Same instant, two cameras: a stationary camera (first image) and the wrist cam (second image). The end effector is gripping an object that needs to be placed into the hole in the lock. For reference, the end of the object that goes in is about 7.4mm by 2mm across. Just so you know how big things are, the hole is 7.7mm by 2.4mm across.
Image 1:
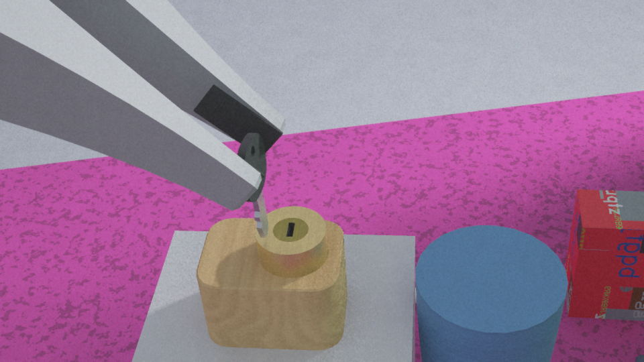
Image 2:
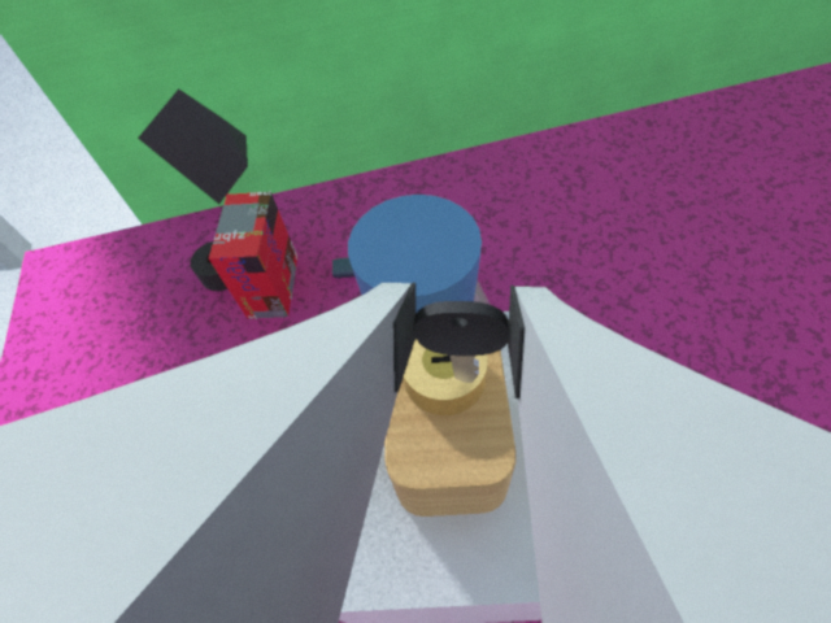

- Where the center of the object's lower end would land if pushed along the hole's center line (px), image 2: [468, 383]
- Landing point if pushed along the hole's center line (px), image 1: [264, 241]
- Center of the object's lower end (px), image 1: [264, 236]
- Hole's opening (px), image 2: [443, 359]
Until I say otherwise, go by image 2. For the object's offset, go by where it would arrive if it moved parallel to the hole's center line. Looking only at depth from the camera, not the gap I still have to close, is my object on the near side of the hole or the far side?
It's on the near side.
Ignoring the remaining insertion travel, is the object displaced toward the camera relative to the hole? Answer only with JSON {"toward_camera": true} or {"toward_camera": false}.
{"toward_camera": true}
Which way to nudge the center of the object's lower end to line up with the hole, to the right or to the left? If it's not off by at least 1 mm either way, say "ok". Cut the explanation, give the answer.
Left
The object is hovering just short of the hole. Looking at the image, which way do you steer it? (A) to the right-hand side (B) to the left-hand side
B
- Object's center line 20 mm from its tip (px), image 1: [256, 192]
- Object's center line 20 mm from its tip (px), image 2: [464, 349]
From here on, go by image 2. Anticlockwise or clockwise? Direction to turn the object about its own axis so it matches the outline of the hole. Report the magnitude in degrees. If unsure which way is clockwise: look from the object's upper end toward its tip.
7.4° anticlockwise
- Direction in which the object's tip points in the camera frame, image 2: [0.14, 0.50, 0.85]
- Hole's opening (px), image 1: [290, 229]
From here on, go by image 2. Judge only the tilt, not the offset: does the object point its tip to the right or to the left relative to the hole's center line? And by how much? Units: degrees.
4.1° right
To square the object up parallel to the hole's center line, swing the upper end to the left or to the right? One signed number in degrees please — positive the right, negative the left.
+4.1
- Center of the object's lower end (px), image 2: [468, 379]
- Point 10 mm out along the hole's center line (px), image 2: [442, 343]
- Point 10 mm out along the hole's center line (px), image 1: [288, 209]
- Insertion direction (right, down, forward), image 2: [0.07, 0.55, 0.83]
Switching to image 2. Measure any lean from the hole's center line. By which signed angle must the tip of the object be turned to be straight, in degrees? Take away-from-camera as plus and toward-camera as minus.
-3.2°
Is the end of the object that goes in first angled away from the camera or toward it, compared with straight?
away
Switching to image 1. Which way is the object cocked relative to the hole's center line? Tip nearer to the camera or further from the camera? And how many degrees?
4.9° nearer
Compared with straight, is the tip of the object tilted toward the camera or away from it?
The tip is tilted 4.9° toward the camera.
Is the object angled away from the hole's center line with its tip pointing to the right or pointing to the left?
Right
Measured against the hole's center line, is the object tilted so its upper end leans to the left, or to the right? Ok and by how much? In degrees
1.9° left
